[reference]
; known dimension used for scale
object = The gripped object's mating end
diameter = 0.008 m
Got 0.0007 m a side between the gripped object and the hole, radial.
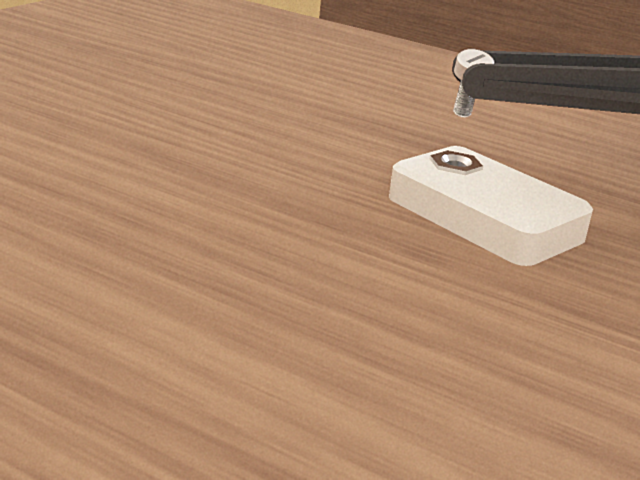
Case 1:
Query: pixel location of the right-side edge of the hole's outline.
[467, 162]
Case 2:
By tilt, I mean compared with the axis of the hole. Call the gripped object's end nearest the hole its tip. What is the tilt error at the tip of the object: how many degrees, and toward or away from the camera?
16° away from the camera
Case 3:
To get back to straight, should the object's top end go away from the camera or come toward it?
Away
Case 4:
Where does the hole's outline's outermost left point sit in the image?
[445, 158]
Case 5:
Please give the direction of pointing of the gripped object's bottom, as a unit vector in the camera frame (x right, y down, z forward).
[-0.11, 0.72, 0.68]
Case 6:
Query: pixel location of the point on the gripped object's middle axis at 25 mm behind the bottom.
[475, 62]
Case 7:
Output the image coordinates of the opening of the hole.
[456, 160]
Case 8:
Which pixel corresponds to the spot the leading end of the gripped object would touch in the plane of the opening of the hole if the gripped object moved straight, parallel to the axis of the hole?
[454, 158]
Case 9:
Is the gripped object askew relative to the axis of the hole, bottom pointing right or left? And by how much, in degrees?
left, 4°
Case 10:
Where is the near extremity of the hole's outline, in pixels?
[455, 164]
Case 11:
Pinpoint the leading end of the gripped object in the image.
[462, 112]
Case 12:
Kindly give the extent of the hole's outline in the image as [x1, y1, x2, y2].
[445, 156, 467, 164]
